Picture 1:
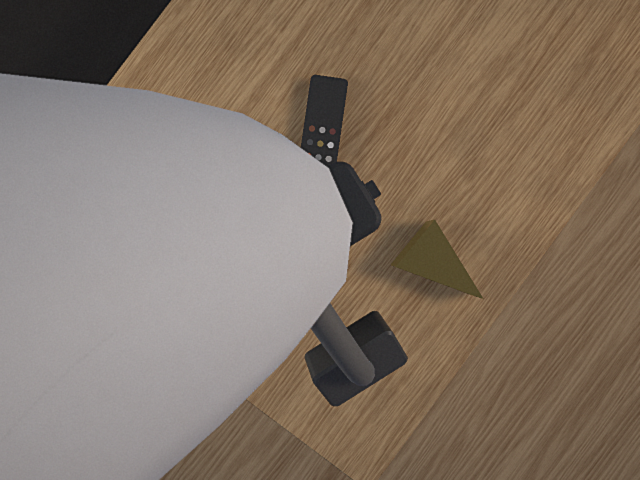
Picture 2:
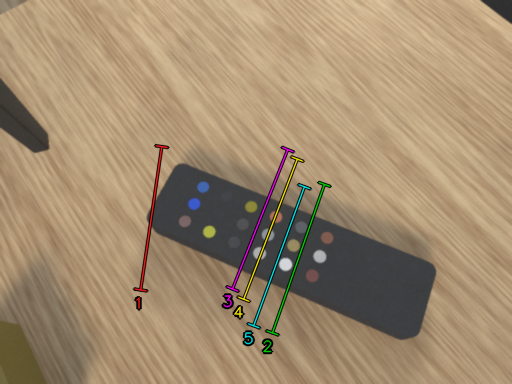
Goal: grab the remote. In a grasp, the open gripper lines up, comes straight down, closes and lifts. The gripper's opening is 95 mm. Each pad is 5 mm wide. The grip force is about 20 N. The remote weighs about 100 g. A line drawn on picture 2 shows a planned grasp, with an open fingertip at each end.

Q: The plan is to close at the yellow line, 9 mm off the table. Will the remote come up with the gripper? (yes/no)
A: yes
